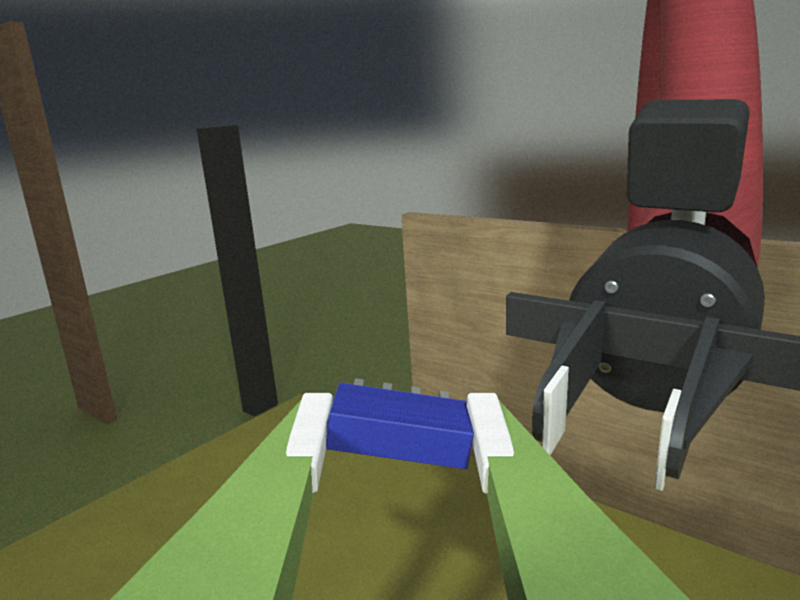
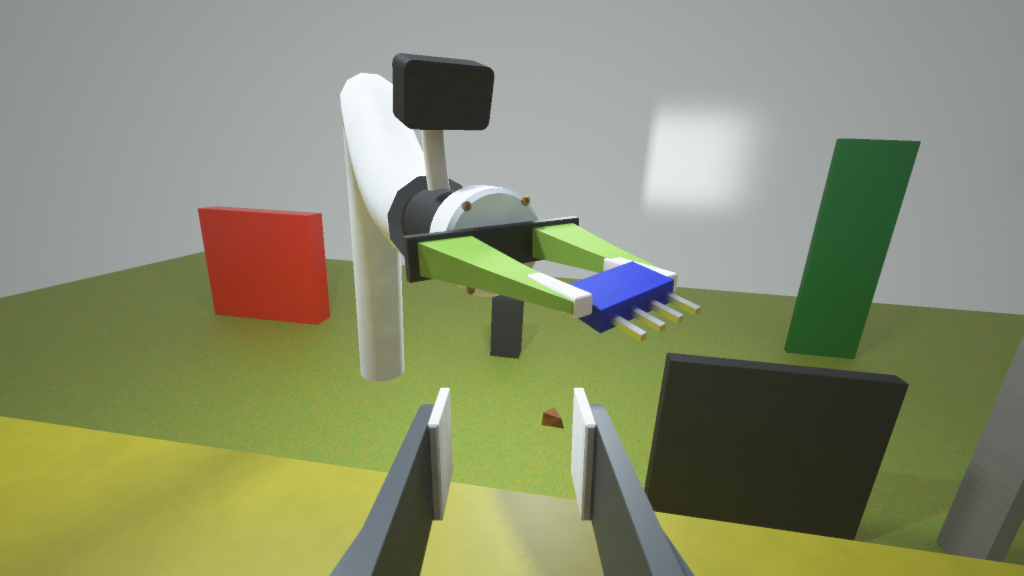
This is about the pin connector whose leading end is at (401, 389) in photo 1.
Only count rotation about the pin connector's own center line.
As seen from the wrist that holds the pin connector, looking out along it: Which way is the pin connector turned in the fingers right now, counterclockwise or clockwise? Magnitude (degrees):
clockwise, 8°
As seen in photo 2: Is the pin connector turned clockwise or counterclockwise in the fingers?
counterclockwise
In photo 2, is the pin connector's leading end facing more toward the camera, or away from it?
toward
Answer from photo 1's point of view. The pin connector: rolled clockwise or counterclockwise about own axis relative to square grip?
clockwise
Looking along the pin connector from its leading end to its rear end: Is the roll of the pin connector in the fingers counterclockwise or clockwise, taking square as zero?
counterclockwise
